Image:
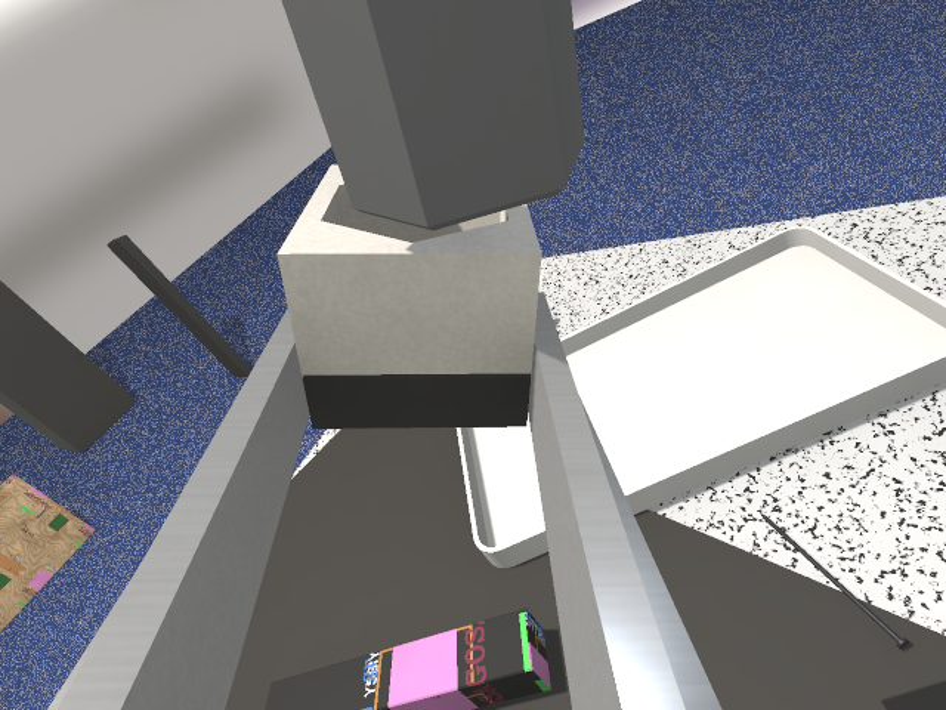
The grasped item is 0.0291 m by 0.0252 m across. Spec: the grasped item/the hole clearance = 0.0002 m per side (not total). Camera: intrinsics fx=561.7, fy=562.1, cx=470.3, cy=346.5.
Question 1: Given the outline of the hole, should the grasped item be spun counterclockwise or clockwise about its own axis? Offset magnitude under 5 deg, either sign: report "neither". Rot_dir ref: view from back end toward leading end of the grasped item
Counterclockwise

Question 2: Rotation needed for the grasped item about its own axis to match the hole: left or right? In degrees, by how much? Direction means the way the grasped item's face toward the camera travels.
Right, 18.8 deg

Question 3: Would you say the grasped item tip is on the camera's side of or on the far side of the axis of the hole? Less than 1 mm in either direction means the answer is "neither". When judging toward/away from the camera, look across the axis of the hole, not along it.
Camera's side

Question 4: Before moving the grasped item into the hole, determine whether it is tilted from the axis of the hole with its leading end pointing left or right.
Right

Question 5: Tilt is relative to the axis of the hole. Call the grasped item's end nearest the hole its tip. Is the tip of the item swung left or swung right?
It's swung right.
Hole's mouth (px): (418, 201)
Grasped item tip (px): (471, 181)
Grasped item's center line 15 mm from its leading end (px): (442, 44)
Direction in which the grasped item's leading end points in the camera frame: [0.21, 0.81, 0.55]
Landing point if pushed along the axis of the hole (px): (471, 237)
